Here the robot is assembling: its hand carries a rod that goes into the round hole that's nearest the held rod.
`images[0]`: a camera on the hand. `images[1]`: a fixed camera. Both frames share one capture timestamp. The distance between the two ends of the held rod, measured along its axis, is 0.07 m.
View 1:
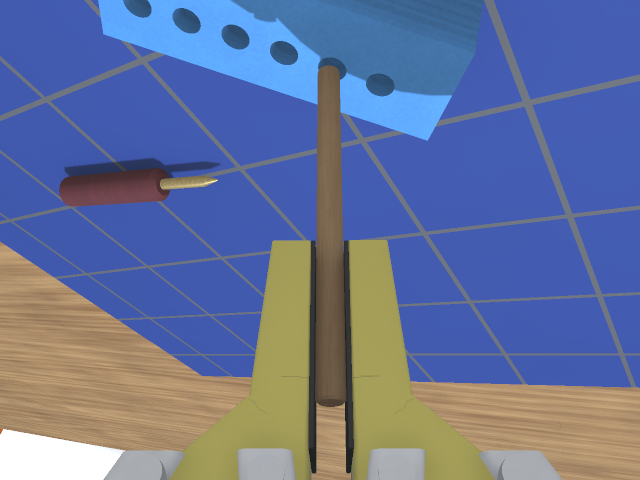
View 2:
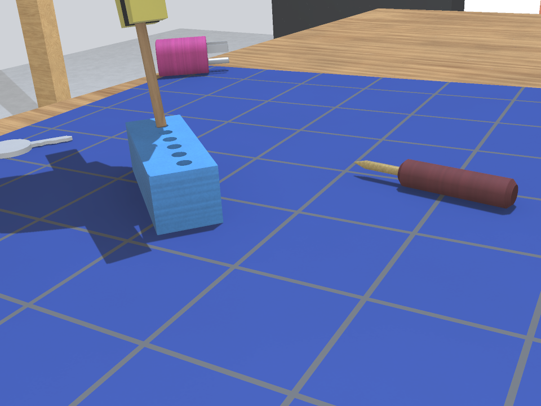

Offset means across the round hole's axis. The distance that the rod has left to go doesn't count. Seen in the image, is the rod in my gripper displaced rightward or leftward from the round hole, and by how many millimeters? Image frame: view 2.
Leftward, 1 mm
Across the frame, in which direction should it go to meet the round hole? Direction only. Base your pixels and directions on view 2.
right
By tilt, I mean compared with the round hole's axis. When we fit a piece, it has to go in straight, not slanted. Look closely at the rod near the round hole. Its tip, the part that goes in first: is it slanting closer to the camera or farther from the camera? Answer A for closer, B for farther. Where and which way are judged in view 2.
A
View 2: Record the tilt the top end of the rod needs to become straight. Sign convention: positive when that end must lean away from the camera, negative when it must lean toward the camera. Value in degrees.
-13°
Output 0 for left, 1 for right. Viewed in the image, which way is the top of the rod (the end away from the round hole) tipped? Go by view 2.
0
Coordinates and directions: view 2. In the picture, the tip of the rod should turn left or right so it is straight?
left
